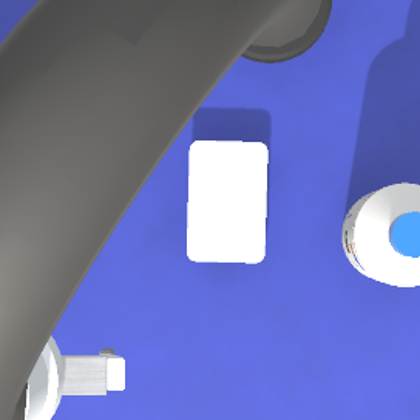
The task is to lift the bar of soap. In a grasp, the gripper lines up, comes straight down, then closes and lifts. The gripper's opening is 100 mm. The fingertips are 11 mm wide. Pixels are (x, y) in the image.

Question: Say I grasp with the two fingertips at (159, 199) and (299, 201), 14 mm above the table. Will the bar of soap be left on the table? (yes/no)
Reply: no
